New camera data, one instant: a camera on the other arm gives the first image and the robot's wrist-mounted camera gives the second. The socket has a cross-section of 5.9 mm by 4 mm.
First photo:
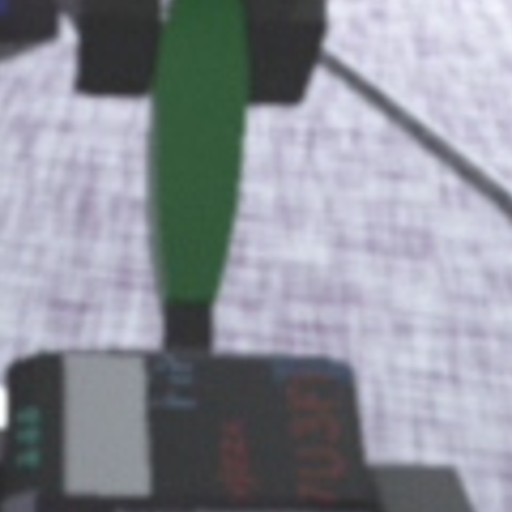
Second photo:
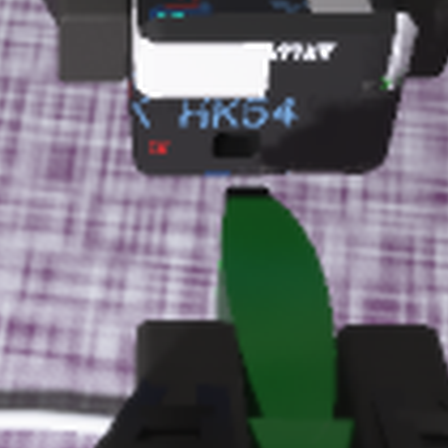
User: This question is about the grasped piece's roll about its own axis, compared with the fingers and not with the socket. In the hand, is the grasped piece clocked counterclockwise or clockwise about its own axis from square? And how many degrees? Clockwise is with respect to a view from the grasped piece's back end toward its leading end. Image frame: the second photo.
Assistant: Hard to tell from this view: somewhere between 16° clockwise and 12° counterclockwise. A closer look or another angle would help.
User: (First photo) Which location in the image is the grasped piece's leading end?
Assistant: (187,351)
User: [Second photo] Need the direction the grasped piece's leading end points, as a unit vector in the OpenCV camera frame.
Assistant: [0.02, -0.57, 0.82]
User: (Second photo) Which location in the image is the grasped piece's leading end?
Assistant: (246,199)
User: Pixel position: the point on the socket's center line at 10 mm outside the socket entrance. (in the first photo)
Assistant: (187,354)
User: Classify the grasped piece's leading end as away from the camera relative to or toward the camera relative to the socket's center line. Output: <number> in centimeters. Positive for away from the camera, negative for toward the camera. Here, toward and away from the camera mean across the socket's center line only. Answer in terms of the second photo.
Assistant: 0.01
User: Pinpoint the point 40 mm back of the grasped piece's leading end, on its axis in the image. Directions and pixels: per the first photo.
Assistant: (197,27)
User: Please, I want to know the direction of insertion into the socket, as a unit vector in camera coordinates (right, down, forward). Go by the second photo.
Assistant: [-0.03, -0.73, 0.68]
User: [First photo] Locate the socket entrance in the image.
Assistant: (192,435)
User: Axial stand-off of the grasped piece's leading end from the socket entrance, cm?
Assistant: 1.05 cm
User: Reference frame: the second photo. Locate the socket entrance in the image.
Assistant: (236,145)
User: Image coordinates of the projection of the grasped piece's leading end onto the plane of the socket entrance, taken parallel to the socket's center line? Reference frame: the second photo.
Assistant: (236,145)
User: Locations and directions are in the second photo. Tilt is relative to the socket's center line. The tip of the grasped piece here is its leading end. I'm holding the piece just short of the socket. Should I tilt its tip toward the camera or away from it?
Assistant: Toward the camera.
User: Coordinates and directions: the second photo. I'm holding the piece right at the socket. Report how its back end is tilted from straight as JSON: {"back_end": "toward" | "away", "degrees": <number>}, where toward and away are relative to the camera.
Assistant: {"back_end": "toward", "degrees": 13}
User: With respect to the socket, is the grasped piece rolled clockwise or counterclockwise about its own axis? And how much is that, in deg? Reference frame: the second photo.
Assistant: Hard to tell from this view: probably between 23° clockwise and 5° counterclockwise. A closer look or another angle would help.
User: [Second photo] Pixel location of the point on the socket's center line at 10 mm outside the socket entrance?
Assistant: (246,196)
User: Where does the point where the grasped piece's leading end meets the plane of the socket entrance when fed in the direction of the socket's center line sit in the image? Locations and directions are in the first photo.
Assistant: (192,435)
